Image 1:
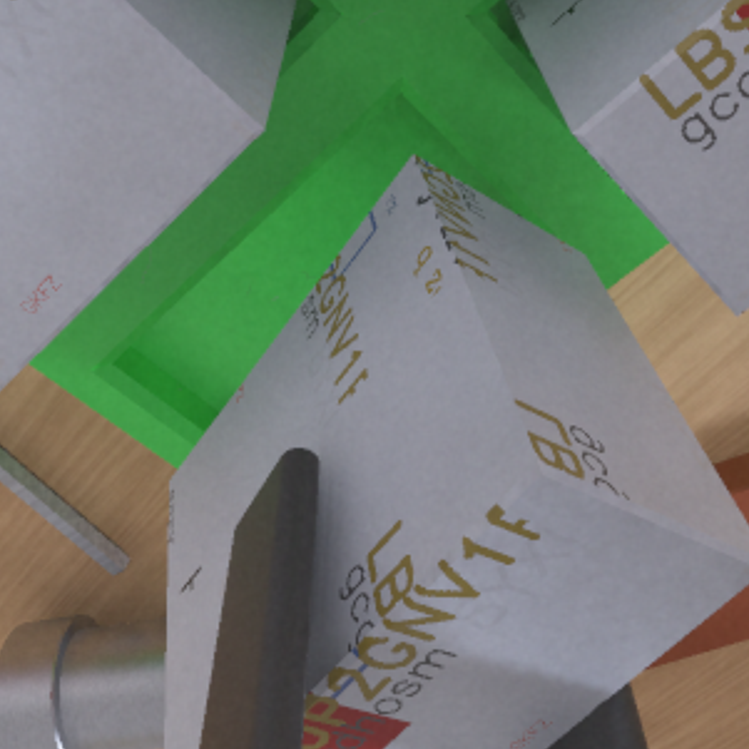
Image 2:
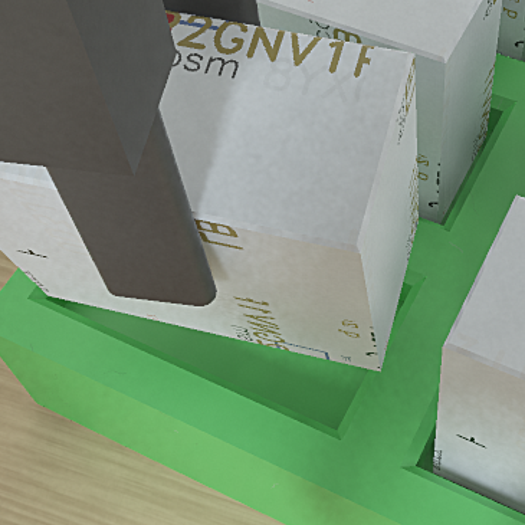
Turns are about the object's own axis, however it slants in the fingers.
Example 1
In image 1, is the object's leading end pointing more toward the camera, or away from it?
away
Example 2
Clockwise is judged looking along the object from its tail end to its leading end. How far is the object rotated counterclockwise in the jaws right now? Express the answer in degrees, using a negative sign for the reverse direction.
-6
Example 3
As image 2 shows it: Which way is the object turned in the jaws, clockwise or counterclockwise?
clockwise
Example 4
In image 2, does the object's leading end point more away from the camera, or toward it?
away
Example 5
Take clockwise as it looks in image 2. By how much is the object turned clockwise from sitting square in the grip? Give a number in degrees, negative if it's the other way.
6
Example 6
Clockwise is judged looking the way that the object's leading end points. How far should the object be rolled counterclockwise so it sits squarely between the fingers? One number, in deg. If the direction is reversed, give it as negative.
6
